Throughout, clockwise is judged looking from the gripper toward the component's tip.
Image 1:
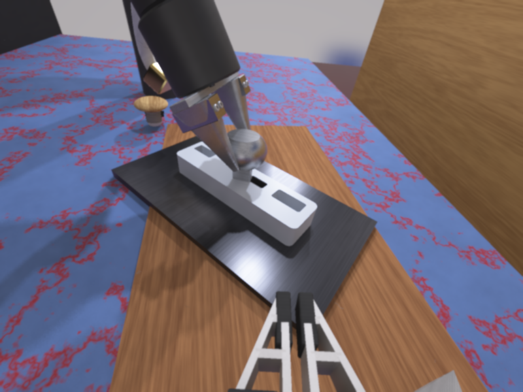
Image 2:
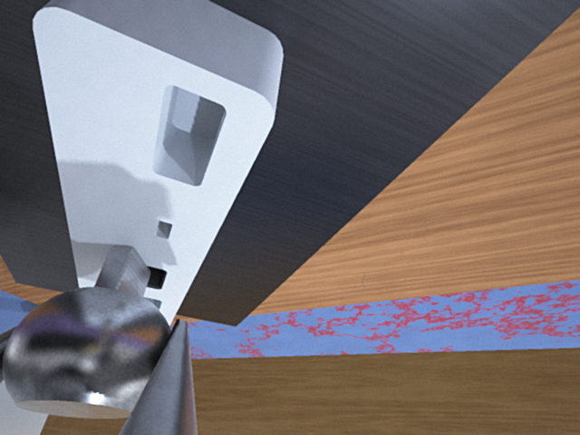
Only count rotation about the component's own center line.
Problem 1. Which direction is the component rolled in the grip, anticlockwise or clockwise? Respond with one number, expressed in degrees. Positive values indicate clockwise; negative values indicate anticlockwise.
0.0
